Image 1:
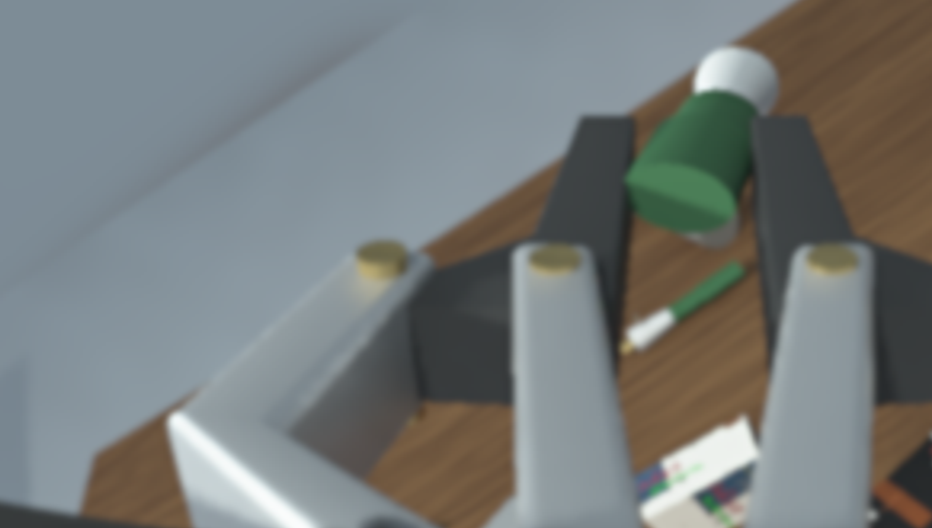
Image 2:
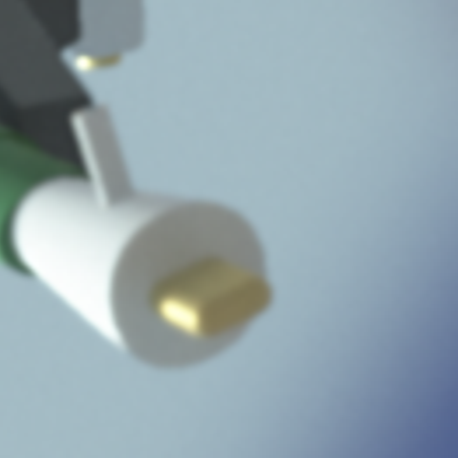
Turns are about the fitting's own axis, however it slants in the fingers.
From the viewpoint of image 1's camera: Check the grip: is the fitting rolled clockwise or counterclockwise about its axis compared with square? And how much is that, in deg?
clockwise, 11°
